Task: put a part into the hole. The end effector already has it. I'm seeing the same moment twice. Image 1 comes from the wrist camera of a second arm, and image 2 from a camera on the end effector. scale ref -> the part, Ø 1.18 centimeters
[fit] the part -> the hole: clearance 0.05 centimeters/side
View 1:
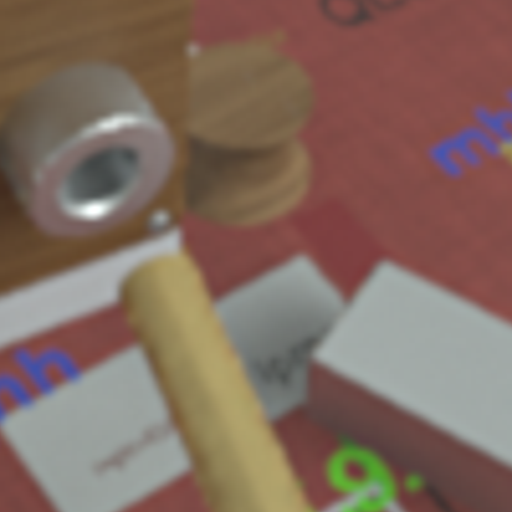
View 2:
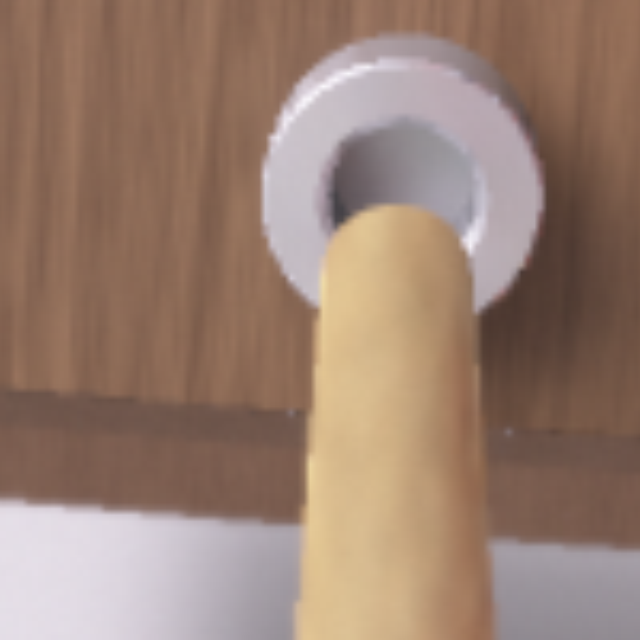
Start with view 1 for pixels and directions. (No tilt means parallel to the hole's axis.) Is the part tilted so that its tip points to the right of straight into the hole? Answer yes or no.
yes
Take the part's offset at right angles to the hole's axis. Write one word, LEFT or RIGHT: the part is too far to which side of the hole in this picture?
LEFT
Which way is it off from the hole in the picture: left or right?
Left
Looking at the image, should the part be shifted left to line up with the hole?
No
